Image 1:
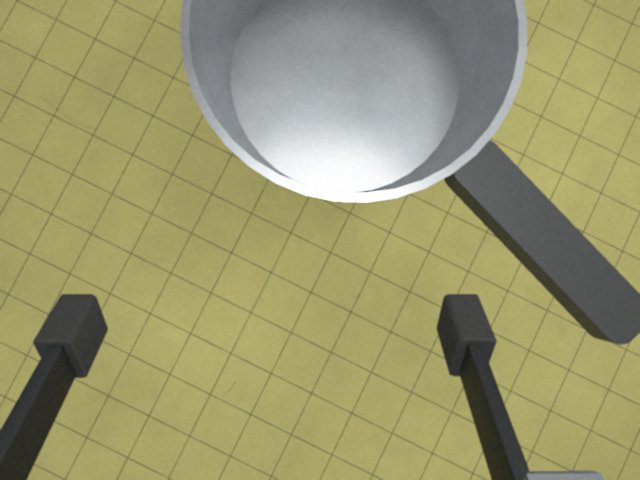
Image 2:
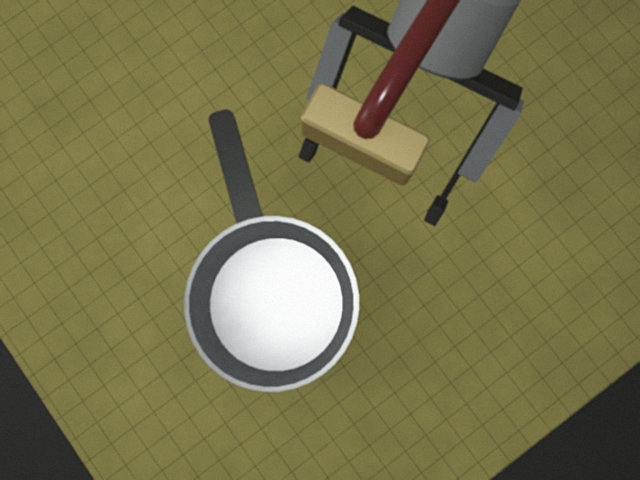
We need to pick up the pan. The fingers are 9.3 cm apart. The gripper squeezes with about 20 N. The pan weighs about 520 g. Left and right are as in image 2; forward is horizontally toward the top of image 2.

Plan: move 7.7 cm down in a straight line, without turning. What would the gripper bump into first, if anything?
Nothing
